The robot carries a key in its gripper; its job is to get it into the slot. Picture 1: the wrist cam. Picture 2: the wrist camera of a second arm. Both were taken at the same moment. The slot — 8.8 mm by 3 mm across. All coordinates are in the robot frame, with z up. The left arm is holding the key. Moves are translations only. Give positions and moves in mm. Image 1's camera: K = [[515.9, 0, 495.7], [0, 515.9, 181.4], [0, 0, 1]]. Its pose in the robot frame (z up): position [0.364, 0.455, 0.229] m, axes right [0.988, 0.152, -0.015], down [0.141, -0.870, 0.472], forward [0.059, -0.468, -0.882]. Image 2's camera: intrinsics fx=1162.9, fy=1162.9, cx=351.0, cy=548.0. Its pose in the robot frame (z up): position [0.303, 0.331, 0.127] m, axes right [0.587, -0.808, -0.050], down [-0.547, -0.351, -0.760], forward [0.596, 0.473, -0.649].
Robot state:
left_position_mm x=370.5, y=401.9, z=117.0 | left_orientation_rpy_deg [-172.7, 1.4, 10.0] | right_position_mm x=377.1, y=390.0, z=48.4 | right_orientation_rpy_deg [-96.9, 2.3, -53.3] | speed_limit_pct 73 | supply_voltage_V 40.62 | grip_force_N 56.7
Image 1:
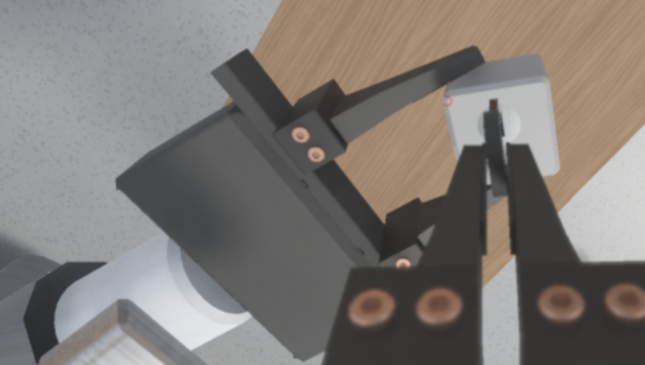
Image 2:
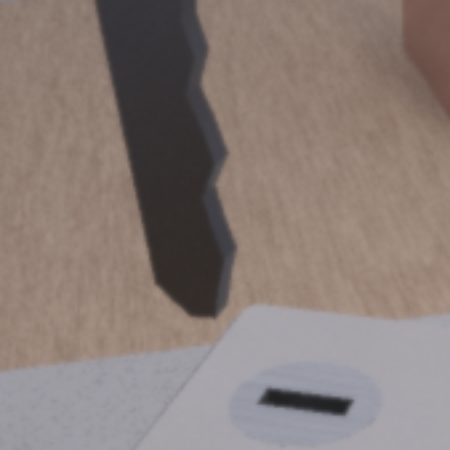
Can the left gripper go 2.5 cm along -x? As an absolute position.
x=345.5, y=401.9, z=117.0
